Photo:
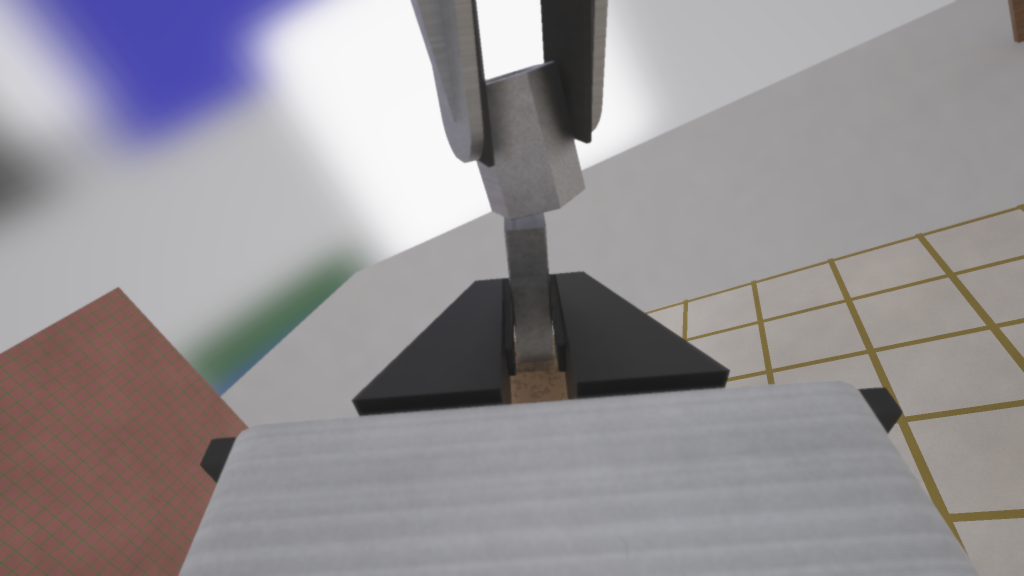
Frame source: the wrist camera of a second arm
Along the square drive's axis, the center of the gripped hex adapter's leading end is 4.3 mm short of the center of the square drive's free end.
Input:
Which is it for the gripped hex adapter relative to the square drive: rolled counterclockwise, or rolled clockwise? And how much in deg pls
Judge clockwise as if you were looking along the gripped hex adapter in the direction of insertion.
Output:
Counterclockwise, 24 deg
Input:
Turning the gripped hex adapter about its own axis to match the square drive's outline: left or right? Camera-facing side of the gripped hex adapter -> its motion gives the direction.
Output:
Left
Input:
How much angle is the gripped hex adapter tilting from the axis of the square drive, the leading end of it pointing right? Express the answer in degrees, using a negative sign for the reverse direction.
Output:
11
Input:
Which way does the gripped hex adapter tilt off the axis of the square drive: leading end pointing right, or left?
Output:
Right
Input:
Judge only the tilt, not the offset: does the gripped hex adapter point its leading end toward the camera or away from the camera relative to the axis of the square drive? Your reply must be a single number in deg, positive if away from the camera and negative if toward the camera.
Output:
-3
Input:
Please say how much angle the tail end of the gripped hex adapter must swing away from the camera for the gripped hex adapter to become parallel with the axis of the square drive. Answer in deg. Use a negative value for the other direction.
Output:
-3
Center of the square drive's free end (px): (524, 221)
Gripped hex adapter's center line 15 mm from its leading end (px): (520, 136)
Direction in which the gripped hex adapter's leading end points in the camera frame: [0.27, 0.87, 0.42]
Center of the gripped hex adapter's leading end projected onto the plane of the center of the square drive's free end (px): (539, 218)
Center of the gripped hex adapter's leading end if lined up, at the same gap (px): (522, 203)
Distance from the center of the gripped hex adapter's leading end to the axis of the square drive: 4 mm
